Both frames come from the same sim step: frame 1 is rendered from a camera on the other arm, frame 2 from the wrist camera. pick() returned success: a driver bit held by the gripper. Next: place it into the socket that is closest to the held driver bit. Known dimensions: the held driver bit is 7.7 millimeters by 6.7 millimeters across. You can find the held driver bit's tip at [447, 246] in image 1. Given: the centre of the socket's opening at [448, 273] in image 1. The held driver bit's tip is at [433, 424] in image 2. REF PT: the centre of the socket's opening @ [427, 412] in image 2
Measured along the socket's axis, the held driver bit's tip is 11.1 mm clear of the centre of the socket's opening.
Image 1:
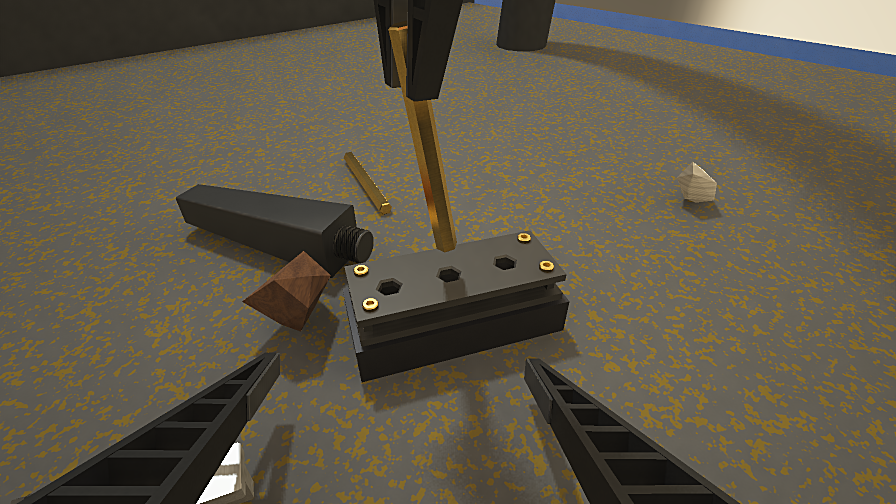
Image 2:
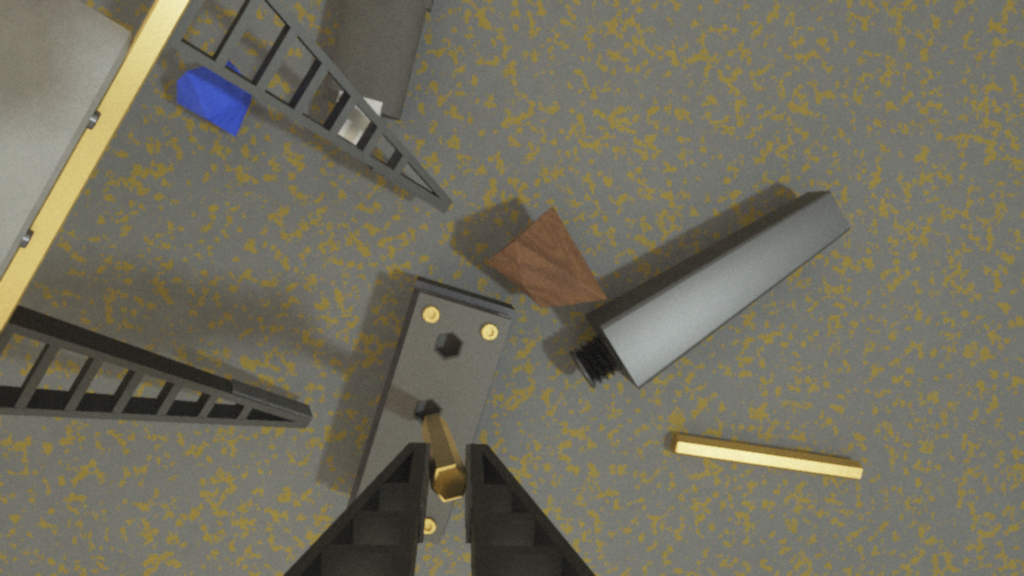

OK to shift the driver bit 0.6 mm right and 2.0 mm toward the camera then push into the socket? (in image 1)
No. Tilt the driver bit's back end 9 deg right and 2 deg away from the camera, pivoting on its tip. Then make that move, and push it straight in.
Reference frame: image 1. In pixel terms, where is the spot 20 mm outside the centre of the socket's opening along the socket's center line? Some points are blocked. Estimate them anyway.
[448, 229]
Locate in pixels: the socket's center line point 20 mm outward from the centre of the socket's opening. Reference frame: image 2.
[426, 432]
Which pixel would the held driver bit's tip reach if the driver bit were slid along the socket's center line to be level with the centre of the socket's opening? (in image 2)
[434, 414]
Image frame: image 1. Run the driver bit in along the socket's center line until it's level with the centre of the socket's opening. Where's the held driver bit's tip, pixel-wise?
[447, 270]
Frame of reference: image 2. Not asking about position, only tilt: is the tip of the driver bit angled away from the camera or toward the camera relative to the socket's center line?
Away
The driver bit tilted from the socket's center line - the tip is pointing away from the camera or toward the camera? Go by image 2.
Away
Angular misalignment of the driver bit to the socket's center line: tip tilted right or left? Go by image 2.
Left
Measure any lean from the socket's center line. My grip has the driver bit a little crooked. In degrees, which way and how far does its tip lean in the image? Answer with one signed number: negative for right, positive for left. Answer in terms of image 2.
3°
